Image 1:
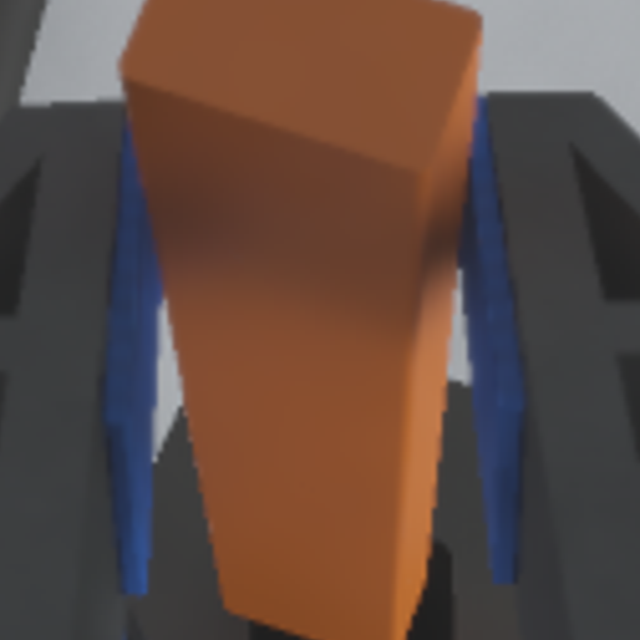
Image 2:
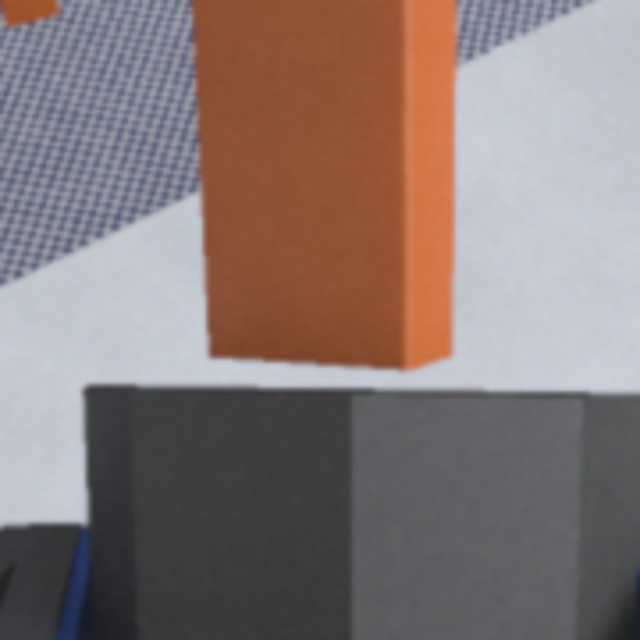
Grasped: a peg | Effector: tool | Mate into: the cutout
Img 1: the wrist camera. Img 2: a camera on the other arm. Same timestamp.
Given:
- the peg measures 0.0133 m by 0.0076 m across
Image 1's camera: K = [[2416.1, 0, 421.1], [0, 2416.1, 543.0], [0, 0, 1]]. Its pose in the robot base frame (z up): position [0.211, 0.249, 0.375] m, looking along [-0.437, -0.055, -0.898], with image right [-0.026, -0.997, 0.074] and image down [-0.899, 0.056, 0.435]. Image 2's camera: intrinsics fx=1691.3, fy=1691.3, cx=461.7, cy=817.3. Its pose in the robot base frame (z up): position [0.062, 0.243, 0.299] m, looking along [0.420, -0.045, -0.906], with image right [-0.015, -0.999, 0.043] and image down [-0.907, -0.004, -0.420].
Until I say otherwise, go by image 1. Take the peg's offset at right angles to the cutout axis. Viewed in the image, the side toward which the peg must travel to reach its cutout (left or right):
Right
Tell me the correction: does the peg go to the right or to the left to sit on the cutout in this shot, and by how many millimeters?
To the right, 2 millimeters
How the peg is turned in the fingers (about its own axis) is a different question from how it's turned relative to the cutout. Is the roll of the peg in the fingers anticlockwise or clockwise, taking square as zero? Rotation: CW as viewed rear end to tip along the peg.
Clockwise
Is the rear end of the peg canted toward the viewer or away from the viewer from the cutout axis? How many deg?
Toward, 9°
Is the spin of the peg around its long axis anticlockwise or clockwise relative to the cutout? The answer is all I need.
Clockwise
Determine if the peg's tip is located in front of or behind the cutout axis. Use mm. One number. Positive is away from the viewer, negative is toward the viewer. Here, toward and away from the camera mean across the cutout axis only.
0
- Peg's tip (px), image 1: (325,590)
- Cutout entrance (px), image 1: (350,599)
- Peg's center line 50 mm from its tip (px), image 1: (314,339)
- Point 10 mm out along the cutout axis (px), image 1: (350,542)
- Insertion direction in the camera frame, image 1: [-0.03, 0.43, 0.90]
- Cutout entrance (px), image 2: (362,388)
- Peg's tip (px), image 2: (331,356)
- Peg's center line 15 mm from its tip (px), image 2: (327,87)
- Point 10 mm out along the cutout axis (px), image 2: (362,215)
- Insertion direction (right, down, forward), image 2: [-0.02, 0.97, 0.24]
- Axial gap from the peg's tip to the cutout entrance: 2 mm
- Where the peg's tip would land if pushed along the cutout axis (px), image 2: (331,388)
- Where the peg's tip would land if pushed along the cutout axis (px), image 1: (325,600)
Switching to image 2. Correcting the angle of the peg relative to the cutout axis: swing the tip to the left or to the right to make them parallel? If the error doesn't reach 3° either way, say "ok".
ok
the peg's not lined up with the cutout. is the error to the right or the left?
to the left
